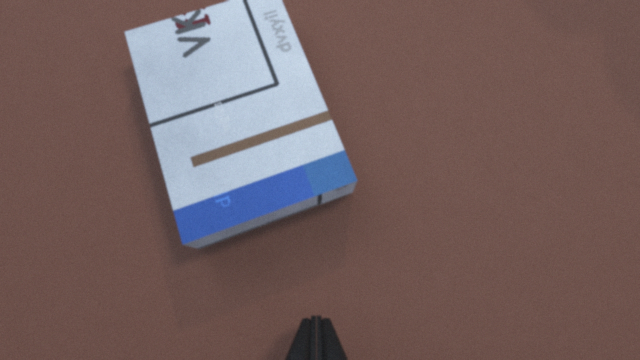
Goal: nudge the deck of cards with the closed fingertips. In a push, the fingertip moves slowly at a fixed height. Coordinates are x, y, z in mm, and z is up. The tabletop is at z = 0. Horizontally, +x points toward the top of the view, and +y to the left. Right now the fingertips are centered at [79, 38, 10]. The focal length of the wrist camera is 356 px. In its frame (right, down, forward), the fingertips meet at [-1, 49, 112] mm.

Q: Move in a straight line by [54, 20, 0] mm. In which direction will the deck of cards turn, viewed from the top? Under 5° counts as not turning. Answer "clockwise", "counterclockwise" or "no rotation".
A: no rotation

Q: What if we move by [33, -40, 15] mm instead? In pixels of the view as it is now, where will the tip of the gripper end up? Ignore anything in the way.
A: [450, 223]
